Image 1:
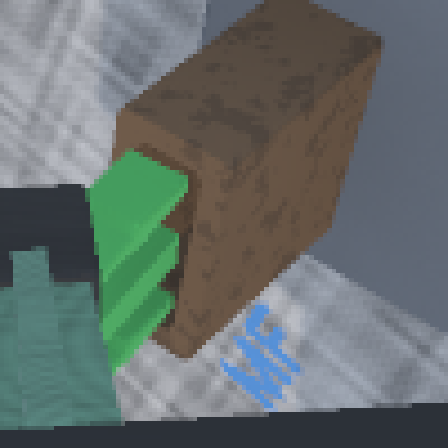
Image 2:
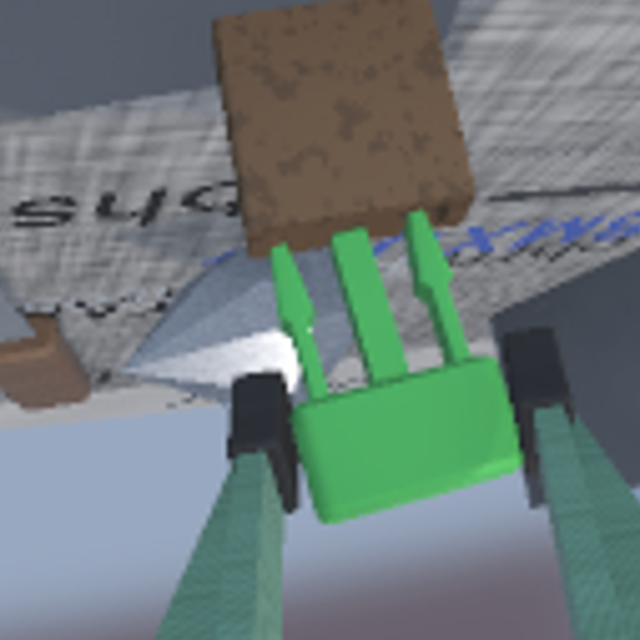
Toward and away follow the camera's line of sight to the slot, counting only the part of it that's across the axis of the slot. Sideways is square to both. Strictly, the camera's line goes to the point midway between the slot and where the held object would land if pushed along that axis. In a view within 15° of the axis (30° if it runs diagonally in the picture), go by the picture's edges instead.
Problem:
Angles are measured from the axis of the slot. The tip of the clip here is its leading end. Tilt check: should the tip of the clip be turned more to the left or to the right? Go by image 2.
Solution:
right
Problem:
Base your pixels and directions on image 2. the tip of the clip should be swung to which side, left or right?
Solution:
right
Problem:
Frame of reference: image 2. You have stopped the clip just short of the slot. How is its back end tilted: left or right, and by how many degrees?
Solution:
Right, 5°
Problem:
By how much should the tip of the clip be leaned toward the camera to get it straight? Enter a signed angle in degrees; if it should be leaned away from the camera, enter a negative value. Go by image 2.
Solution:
4°
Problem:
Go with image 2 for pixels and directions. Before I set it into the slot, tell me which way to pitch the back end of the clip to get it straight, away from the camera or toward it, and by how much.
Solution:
Away from the camera by 4°
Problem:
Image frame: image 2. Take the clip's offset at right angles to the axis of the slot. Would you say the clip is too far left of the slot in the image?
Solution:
Yes
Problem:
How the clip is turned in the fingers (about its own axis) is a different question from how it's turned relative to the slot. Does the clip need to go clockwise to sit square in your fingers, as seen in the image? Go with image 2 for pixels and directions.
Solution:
No
